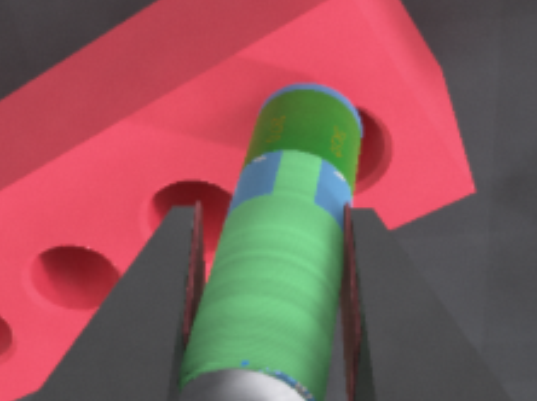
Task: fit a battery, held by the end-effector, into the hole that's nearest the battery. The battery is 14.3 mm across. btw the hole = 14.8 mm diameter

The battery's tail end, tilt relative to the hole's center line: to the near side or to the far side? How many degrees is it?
2 deg to the near side
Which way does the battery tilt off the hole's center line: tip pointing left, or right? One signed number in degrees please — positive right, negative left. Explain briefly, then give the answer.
Tip at [309, 127]
30 mm back along its center line: [276, 273]
If it were straight, that would be at [317, 280]
The difference has a component of 40.0 px left
At about 9.06 px/mm, that's 40.0 / 9.06 = 4.4 mm
Its tail end leans asin(4.4 / 30) = 8° that way, so its tip points right
=> 8
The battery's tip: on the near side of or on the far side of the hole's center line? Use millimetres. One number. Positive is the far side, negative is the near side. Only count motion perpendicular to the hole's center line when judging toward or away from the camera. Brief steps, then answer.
Tip at [309, 127], hole at [332, 153]
Gap along the axis ≈ 1.1 mm
Pushed straight in, it lands at [308, 122]
Its miss has a component of 32.2 px to the near side
Scale that way ≈ 5.9 px/mm
Offset = 32.2 / 5.9 = 5.5 mm
=> -5.5
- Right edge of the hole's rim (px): [385, 148]
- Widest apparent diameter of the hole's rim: 105 px
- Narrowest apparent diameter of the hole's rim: 84 px
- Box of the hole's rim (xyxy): [280, 109, 385, 193]
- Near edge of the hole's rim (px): [329, 109]
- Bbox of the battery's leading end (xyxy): [257, 81, 361, 169]
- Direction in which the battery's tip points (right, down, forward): [0.19, -0.62, 0.76]
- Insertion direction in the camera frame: [0.04, -0.65, 0.76]
